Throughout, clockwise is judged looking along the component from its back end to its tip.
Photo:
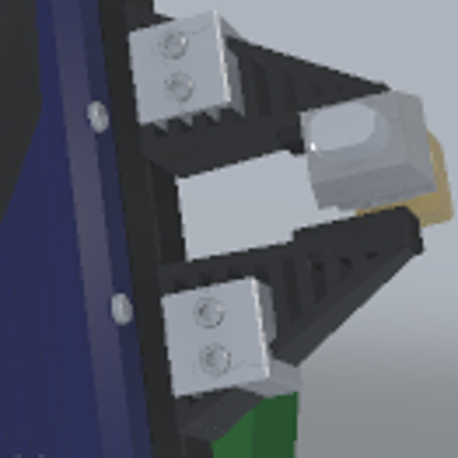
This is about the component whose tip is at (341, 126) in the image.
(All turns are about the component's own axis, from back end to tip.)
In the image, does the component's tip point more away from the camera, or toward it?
toward
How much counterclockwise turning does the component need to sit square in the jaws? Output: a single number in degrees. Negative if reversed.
0
